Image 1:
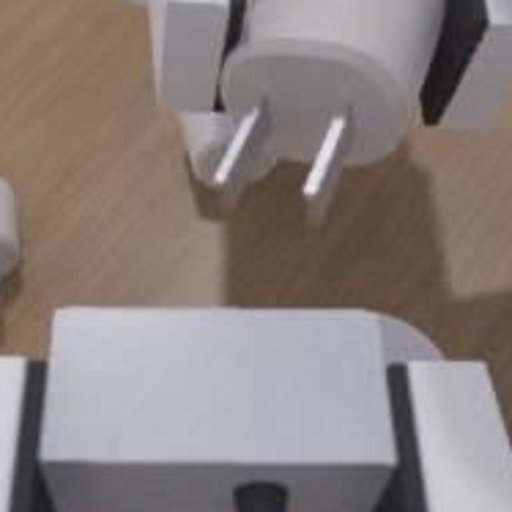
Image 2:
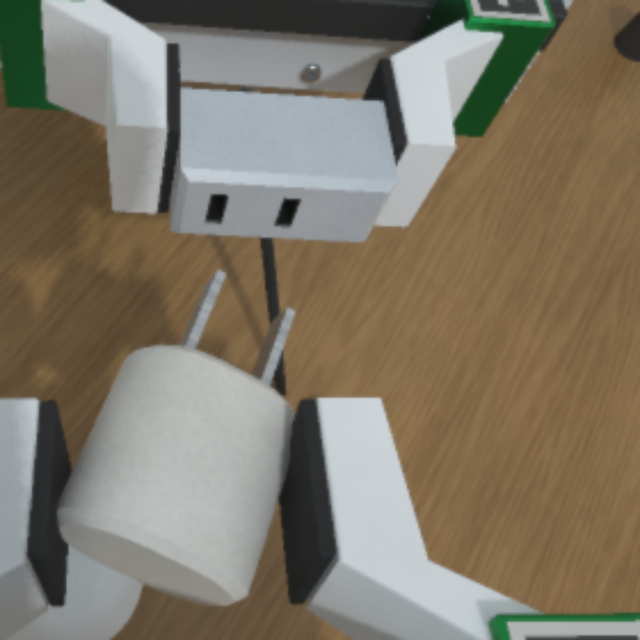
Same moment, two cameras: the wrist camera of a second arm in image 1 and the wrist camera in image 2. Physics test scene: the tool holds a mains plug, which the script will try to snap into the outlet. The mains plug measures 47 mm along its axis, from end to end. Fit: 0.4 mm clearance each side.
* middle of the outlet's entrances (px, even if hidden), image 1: [254, 338]
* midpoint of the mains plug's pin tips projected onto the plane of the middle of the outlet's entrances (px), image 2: [243, 201]
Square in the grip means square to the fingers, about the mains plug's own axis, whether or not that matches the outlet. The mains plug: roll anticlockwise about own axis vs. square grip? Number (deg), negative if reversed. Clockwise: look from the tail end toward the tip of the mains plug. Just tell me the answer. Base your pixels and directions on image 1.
-19
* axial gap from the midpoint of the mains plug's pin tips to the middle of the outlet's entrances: 19.6 mm
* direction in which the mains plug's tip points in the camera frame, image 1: [-0.37, 0.78, -0.51]
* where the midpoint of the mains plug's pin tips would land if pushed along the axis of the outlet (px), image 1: [272, 328]
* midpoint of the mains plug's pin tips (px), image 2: [249, 297]
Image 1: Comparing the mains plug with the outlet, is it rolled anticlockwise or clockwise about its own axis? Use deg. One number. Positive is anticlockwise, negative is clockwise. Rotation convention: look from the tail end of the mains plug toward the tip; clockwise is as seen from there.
-14
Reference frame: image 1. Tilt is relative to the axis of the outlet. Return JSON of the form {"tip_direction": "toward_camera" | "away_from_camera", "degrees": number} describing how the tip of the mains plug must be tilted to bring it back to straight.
{"tip_direction": "away_from_camera", "degrees": 2}
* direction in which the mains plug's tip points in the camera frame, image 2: [0.36, -0.82, 0.45]
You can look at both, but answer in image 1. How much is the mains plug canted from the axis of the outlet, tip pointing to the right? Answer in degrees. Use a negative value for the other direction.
-21
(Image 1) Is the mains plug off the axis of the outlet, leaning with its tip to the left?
yes
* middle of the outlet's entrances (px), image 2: [252, 211]
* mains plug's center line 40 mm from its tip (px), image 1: [348, 21]
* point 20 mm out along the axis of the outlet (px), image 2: [259, 307]
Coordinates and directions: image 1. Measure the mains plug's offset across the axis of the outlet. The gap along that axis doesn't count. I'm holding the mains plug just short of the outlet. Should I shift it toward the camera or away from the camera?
I should shift it away from the camera.
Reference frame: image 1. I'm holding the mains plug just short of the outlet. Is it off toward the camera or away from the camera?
It's off toward the camera.
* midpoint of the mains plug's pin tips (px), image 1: [265, 204]
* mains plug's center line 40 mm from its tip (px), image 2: [161, 522]
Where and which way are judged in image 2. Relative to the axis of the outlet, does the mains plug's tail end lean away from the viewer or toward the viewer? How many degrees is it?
toward, 5°
